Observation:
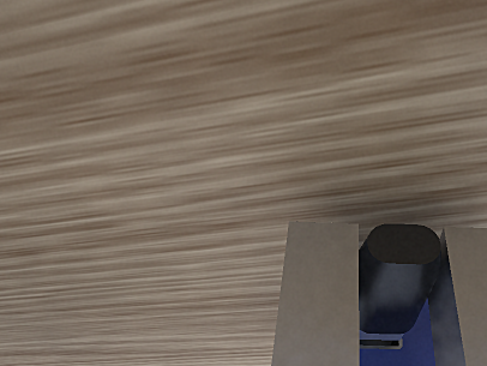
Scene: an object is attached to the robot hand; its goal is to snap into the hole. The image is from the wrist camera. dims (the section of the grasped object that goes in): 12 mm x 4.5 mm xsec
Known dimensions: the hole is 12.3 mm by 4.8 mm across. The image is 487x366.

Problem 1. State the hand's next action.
It's lined up and straight, so push it straight in.

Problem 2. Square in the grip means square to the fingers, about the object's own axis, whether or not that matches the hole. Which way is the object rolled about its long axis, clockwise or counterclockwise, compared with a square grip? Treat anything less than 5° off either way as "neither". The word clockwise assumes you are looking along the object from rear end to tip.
neither
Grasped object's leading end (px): (378, 332)
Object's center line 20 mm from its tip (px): (387, 301)
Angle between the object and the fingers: 83°
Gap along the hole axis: 4.1 mm
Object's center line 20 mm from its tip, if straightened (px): (387, 301)
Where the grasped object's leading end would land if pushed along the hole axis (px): (376, 337)
